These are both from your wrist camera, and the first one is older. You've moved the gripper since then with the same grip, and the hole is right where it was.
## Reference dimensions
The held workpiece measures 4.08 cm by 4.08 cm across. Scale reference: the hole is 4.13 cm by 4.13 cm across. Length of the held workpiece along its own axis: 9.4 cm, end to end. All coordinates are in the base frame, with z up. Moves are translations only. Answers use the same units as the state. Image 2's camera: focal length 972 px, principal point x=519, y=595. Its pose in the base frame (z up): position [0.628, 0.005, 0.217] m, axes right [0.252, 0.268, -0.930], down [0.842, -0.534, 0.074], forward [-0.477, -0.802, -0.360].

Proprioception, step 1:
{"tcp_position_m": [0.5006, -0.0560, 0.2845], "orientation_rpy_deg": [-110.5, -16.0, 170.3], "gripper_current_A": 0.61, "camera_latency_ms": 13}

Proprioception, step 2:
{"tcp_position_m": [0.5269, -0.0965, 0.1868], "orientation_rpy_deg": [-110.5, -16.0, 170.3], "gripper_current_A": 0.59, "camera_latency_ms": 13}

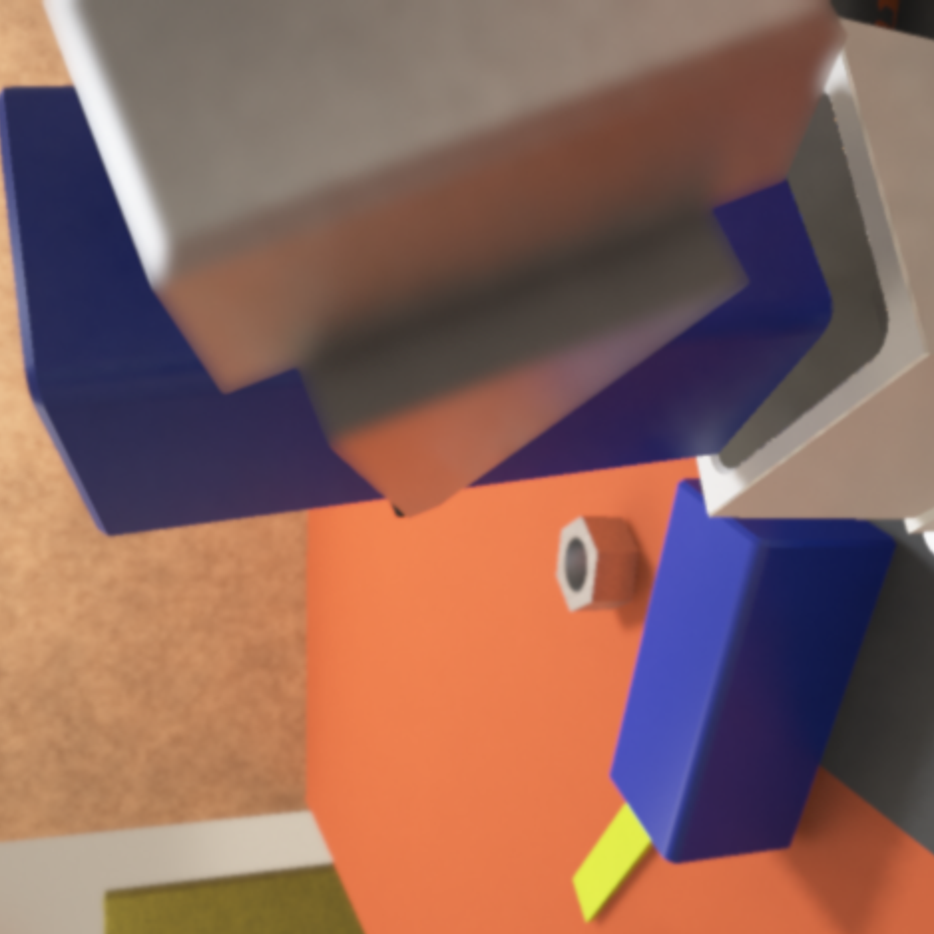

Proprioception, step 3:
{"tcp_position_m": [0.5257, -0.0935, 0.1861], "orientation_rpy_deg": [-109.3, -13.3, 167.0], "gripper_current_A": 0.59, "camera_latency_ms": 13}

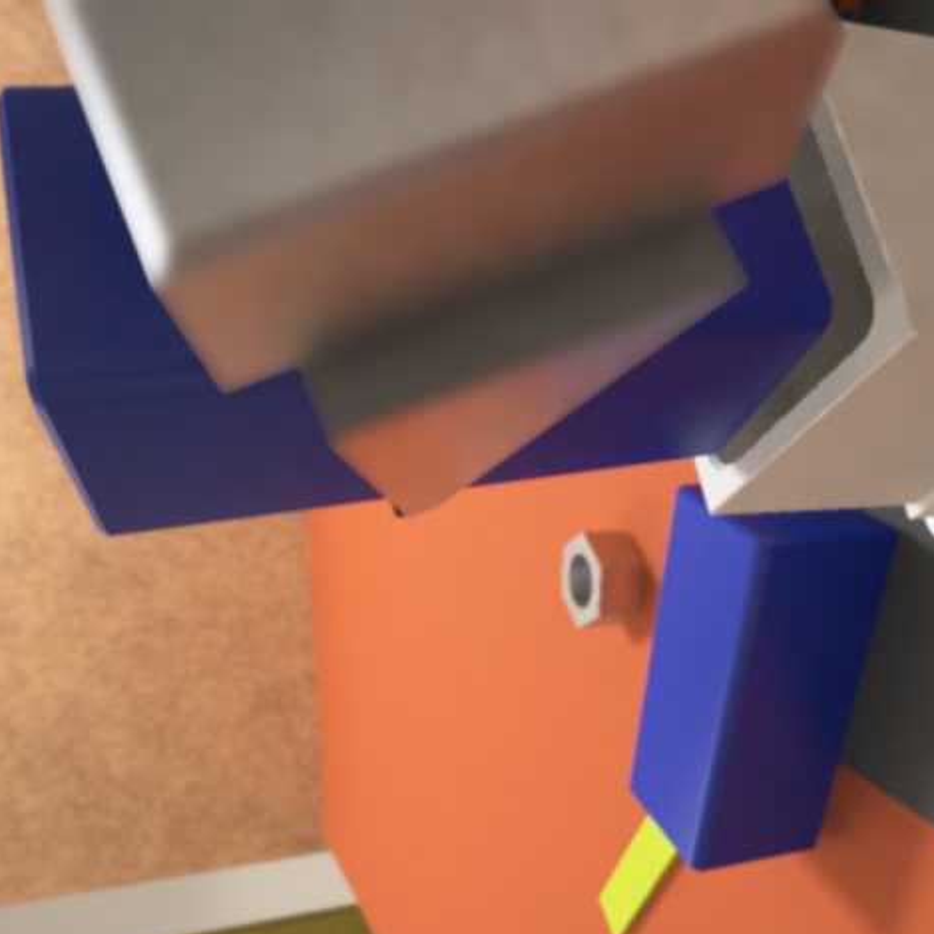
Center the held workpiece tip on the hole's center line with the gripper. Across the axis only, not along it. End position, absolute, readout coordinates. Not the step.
[0.5264, -0.0947, 0.1861]
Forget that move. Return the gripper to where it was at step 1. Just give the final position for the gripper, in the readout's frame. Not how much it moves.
[0.5006, -0.0560, 0.2845]
